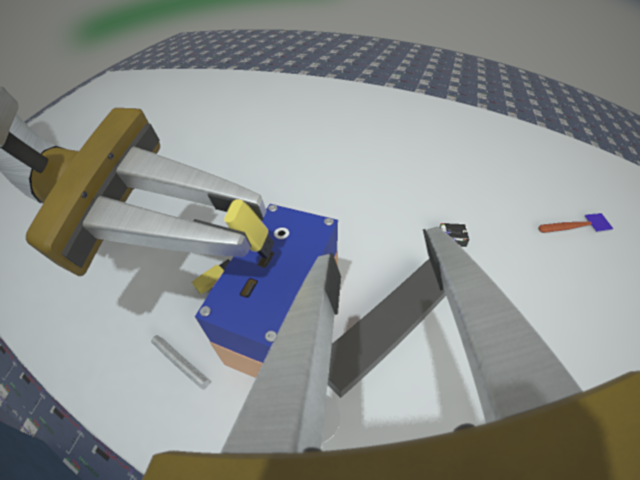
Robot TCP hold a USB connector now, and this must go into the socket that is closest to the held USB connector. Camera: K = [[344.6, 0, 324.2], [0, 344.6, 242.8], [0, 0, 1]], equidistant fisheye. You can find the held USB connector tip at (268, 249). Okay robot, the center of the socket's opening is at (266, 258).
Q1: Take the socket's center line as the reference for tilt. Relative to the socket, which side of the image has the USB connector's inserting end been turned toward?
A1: Right
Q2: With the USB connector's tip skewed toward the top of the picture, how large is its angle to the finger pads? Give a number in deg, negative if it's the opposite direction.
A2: 0
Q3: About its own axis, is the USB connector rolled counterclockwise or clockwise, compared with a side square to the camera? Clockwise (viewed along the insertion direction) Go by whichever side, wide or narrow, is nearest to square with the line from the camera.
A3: Counterclockwise
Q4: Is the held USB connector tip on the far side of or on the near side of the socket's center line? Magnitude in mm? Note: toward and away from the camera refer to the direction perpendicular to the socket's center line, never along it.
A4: Near side, 5.0 mm
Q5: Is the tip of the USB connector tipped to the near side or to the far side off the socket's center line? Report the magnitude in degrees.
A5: Far side, 3°
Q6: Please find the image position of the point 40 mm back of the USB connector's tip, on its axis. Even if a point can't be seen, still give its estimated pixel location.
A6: (235, 212)
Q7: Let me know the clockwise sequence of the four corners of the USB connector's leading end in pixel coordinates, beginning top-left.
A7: (269, 241), (274, 242), (268, 258), (262, 257)
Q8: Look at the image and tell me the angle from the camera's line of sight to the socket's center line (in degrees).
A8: 41°
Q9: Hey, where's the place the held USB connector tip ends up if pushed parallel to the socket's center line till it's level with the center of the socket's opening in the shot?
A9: (271, 263)
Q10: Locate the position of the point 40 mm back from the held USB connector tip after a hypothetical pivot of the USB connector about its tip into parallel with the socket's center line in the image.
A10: (259, 201)
